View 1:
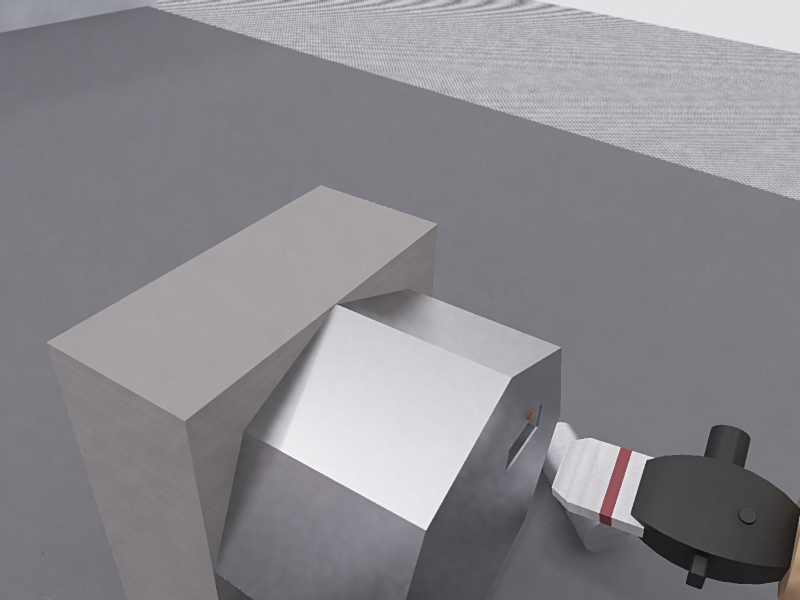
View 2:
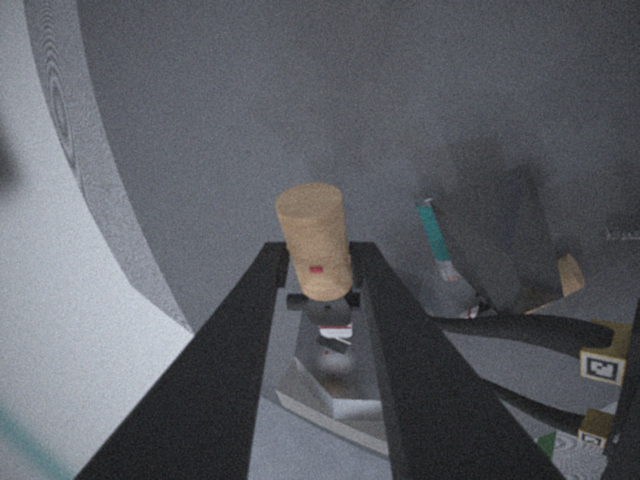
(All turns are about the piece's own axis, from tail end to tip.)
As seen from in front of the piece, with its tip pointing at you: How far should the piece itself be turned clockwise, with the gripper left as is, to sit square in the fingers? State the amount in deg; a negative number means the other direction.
5

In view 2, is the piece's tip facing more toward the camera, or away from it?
Away

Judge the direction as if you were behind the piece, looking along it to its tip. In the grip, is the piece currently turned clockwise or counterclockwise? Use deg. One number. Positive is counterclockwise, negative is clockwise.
-5

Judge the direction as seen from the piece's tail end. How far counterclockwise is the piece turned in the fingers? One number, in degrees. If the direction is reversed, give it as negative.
-5

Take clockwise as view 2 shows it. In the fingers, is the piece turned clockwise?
Yes
